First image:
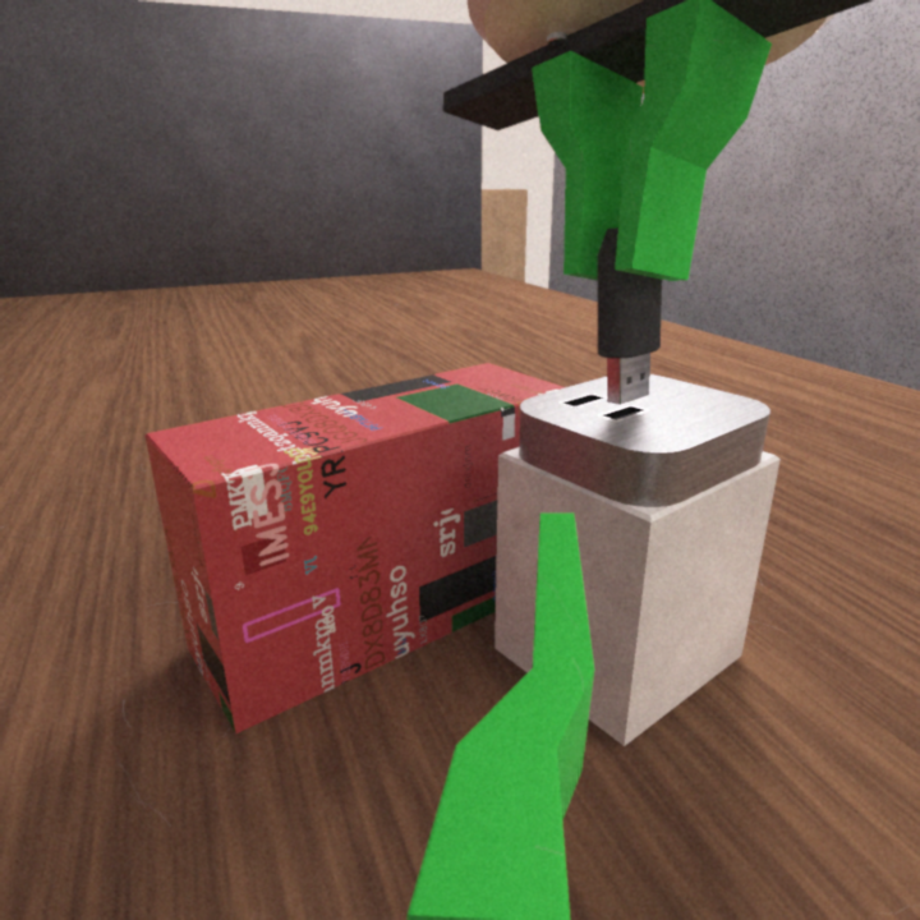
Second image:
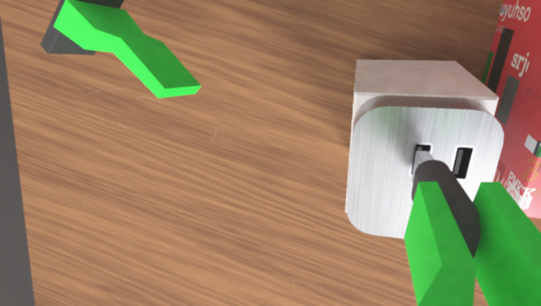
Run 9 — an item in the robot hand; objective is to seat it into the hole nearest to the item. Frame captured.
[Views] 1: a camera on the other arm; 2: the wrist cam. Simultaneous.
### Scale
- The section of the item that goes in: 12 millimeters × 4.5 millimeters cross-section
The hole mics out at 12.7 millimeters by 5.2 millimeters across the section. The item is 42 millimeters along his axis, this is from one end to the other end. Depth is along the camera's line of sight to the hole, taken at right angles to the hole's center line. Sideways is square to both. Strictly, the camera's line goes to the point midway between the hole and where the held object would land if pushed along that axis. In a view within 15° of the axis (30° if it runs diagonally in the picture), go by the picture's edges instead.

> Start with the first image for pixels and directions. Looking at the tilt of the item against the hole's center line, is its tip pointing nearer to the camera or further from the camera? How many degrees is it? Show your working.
Tip at (628, 399)
20 mm back along its center line: (629, 320)
If it were straight, that would be at (635, 321)
The difference has a component of 0.8 px further from the camera
At about 0.79 px/mm, that's 0.8 / 0.79 = 1.0 mm
Its rear end leans asin(1.0 / 20) = 3° that way, so its tip points nearer to the camera
Answer: nearer, 3°
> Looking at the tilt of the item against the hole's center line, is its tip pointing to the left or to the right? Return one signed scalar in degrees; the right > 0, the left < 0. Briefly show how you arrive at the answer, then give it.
Tip at (628, 399)
20 mm back along its center line: (629, 320)
If it were straight, that would be at (635, 321)
The difference has a component of 6.6 px to the left
At about 4.21 px/mm, that's 6.6 / 4.21 = 1.6 mm
Its rear end leans asin(1.6 / 20) = 5° that way, so its tip points to the right
Answer: 5
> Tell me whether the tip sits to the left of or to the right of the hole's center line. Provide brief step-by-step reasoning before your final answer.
Tip at (628, 399), hole at (623, 412)
Gap along the axis ≈ 3.8 mm
Pushed straight in, it lands at (626, 413)
Its miss has a component of 3.4 px to the right
Scale that way ≈ 4.0 px/mm
Offset = 3.4 / 4.0 = 0.8 mm
Answer: right
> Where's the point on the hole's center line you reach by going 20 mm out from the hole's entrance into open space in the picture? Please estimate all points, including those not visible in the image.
(630, 336)
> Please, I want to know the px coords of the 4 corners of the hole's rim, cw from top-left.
(599, 415), (630, 405), (647, 410), (615, 420)
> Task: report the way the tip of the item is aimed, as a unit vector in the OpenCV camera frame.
[0.07, 0.95, 0.32]
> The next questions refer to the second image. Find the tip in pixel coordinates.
(420, 166)
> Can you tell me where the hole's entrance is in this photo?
(420, 160)
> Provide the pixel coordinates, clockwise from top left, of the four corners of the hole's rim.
(415, 143), (431, 144), (425, 176), (410, 174)
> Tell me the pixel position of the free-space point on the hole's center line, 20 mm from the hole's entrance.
(430, 188)
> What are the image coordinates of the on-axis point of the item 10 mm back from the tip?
(427, 180)
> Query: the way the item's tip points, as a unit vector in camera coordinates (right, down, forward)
[0.14, -0.43, 0.89]
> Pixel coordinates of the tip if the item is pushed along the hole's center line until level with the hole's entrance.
(418, 161)
